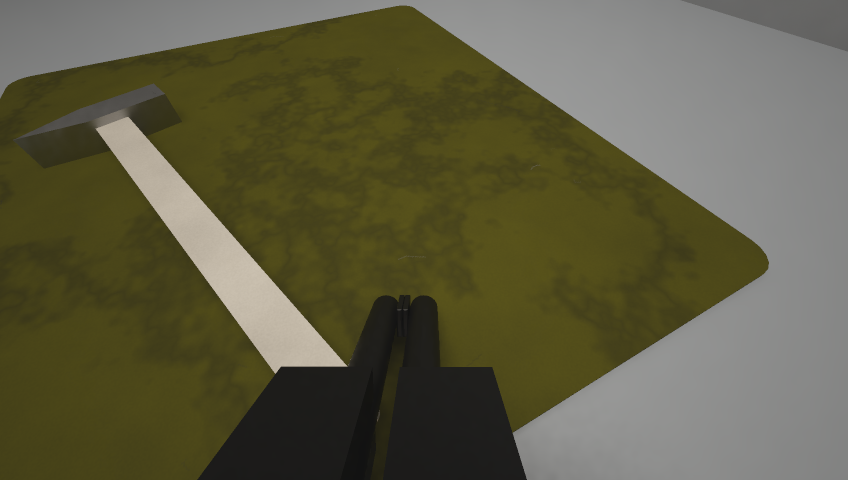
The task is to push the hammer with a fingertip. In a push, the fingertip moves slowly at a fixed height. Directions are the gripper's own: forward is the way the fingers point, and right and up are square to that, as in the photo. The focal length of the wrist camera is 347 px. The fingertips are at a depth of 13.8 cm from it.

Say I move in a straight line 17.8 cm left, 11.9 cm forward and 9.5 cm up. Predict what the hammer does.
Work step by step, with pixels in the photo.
The push goes from (405, 307) to (155, 107).
In the photo, it goes mostly left.
The center of mass is at (128, 136).
The push's line passes above the center of mass.
Pushing left, above the center of mass, turns it counterclockwise.
Answer: It slides, and turns counterclockwise by about 15° (seen from above).
